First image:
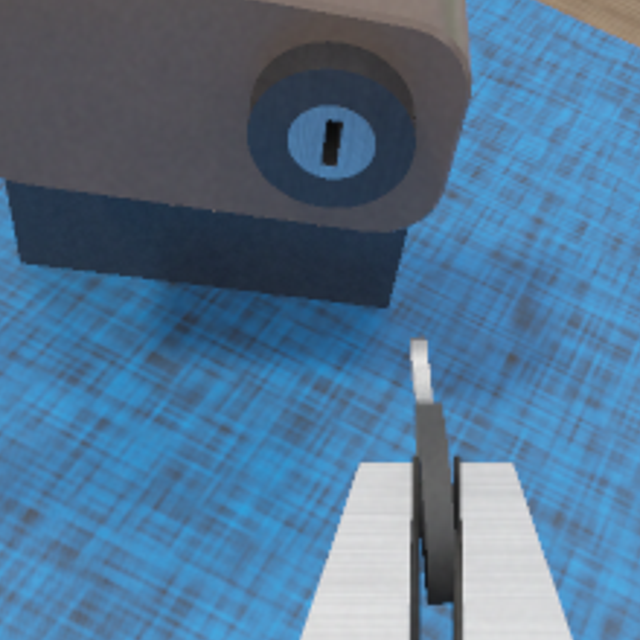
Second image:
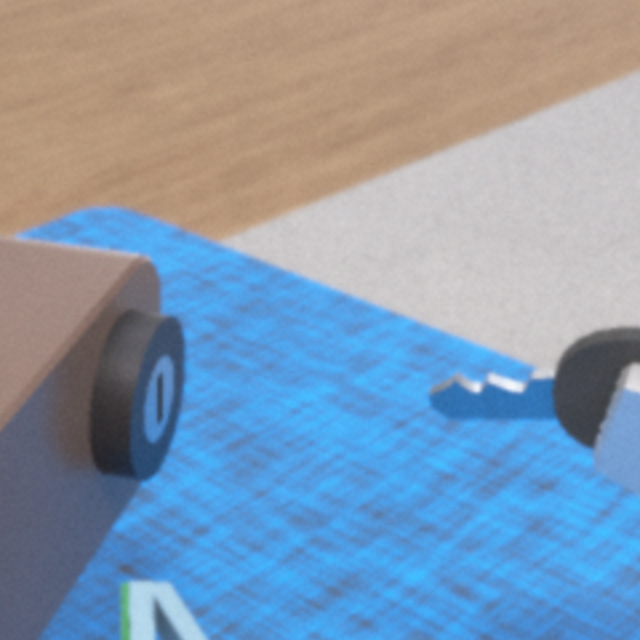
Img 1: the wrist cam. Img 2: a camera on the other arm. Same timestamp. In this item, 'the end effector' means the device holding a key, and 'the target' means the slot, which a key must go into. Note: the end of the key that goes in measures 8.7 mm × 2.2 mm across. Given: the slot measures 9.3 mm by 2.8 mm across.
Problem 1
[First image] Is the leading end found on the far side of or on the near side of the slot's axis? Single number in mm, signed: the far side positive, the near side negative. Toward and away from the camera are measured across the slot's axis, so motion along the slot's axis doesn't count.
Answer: 1.0
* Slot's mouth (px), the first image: [331, 143]
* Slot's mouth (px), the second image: [159, 399]
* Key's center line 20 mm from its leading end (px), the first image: [427, 439]
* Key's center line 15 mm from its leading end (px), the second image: [523, 394]
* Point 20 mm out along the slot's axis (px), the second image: [274, 418]
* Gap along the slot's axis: 42.9 mm
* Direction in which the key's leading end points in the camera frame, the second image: [-0.91, -0.03, 0.42]
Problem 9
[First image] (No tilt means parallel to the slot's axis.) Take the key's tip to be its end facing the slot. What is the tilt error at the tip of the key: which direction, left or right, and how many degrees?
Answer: Left, 2°
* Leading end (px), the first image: [417, 344]
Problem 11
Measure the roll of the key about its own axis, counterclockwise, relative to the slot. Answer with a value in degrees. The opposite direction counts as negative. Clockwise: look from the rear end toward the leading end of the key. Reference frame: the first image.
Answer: 12
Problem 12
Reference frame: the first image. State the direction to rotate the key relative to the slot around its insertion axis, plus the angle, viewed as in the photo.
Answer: clockwise, 12°
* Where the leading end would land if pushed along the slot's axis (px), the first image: [412, 150]
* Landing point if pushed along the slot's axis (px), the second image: [185, 357]
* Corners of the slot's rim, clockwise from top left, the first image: [327, 119], [343, 121], [336, 166], [320, 164]
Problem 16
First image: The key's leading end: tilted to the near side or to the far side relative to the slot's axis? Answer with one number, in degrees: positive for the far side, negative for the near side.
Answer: 11
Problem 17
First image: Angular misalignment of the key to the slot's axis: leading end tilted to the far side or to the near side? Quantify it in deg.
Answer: Far side, 11°
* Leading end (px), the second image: [430, 396]
